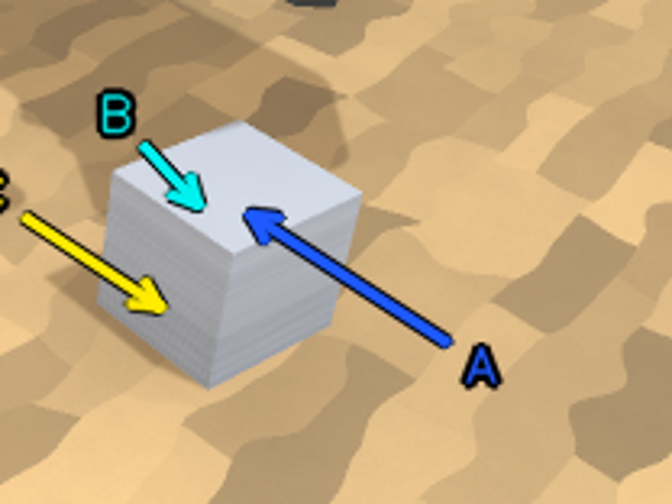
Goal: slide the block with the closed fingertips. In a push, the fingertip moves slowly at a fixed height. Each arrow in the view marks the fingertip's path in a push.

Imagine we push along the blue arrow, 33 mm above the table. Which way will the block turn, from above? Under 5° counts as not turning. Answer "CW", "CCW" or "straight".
straight

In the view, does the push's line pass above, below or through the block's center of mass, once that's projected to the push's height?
Through it
